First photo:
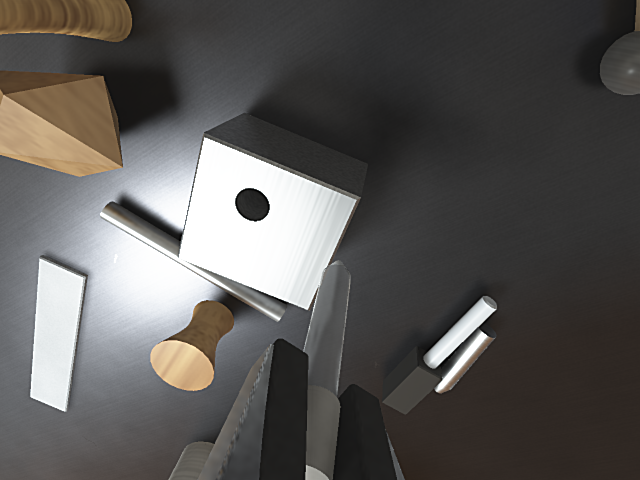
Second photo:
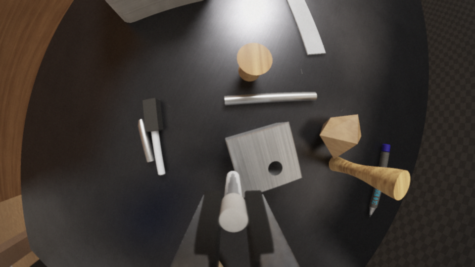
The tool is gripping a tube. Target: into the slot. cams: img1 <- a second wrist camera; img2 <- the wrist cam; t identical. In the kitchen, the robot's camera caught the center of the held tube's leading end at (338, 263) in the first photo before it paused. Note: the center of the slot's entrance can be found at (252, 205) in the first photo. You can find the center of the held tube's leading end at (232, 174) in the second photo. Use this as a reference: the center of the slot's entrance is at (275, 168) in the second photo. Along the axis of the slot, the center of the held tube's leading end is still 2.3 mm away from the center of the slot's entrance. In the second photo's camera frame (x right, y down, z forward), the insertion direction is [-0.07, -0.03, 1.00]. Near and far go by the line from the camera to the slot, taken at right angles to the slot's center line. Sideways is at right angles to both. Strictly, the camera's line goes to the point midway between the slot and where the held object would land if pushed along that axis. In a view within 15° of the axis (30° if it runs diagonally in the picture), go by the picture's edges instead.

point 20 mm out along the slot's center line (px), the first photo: (225, 236)
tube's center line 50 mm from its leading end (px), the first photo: (312, 411)
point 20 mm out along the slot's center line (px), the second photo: (284, 175)
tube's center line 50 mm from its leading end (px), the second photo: (233, 205)
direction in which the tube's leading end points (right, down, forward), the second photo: [-0.03, -0.03, 1.00]
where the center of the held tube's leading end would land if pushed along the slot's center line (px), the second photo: (232, 173)
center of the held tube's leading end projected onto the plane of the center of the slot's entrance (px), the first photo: (339, 259)
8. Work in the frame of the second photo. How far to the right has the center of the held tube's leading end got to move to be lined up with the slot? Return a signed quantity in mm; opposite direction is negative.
30
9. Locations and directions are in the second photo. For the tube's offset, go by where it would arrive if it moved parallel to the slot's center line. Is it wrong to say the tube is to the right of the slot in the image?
Yes
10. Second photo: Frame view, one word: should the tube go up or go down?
up
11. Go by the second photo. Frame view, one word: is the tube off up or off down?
down
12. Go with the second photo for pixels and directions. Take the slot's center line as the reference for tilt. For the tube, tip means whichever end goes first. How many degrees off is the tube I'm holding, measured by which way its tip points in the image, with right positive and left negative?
2°
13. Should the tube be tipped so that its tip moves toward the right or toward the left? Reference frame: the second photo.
Its tip should move toward the left.
